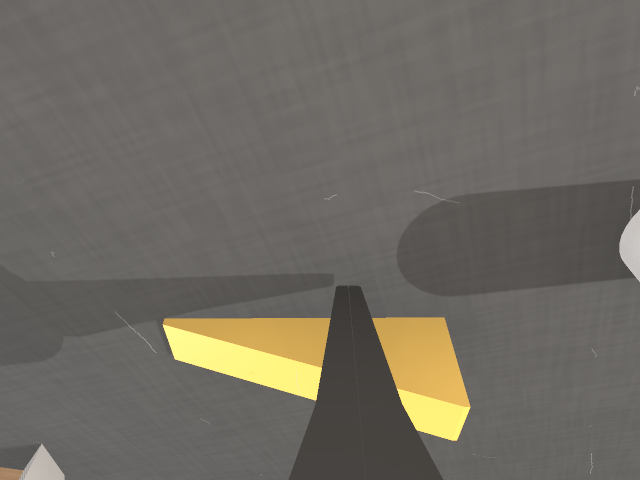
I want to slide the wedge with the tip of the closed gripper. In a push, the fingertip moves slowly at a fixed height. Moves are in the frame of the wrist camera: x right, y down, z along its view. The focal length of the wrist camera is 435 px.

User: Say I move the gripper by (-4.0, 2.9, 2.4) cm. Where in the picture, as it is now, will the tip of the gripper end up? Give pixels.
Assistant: (247, 354)

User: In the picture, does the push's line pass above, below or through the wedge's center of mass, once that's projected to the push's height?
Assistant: Above it

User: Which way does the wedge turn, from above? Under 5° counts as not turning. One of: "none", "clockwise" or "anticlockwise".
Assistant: anticlockwise

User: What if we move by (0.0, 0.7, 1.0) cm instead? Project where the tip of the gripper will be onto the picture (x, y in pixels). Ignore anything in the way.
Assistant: (346, 305)
